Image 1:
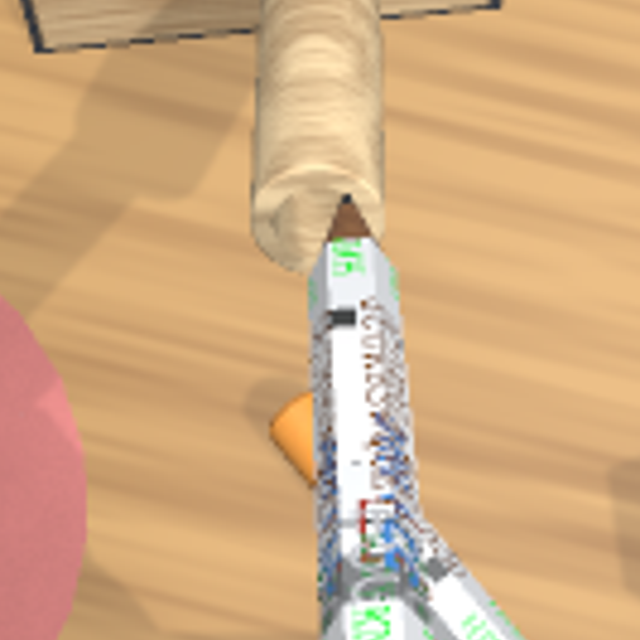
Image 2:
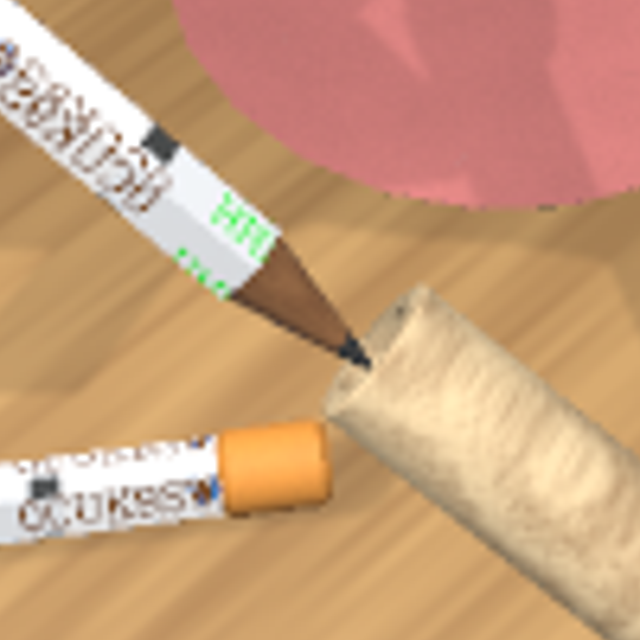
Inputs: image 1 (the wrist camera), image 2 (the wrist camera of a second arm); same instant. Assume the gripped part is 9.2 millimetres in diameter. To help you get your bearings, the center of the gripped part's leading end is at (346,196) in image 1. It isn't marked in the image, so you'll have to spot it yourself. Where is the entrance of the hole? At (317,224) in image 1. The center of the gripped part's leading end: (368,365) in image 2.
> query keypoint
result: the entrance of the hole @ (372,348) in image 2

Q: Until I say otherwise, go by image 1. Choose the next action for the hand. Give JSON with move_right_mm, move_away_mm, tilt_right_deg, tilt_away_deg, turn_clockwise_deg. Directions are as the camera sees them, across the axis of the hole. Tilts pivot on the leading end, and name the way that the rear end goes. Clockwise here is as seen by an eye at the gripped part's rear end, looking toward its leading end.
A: {"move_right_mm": -3.2, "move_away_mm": 3.9, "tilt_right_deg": -2, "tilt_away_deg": 9, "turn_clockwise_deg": 0}
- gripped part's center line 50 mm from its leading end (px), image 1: (366,486)
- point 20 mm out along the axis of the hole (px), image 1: (316,349)
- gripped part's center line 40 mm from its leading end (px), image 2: (43,87)
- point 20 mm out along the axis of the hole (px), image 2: (206,214)
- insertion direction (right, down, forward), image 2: [0.77, 0.63, 0.08]
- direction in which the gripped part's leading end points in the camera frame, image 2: [0.72, 0.66, 0.23]
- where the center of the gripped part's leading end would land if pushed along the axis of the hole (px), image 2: (370,367)
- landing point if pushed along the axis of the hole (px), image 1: (346,195)

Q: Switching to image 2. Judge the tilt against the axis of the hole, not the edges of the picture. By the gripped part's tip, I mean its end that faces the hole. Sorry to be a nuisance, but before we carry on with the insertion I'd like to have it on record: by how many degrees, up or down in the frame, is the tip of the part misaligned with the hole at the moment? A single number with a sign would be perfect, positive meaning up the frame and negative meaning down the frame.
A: -2°

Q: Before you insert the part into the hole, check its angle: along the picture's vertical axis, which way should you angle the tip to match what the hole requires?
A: Up

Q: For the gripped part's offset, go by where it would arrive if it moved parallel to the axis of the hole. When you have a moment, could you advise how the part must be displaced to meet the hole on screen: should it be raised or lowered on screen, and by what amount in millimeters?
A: Raised, 1.4 mm

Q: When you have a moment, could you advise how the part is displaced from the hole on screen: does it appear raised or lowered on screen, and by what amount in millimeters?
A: Lowered, 1.4 mm
